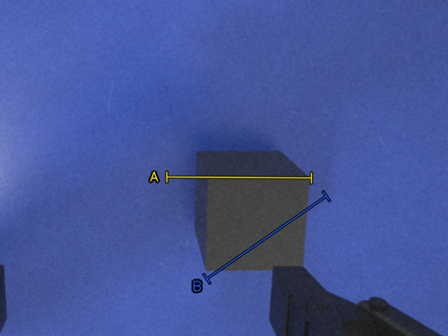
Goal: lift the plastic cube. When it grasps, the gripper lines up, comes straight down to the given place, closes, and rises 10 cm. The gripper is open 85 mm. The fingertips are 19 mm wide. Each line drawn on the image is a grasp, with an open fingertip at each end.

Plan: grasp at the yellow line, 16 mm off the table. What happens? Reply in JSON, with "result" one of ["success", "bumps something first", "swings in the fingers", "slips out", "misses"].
{"result": "success"}
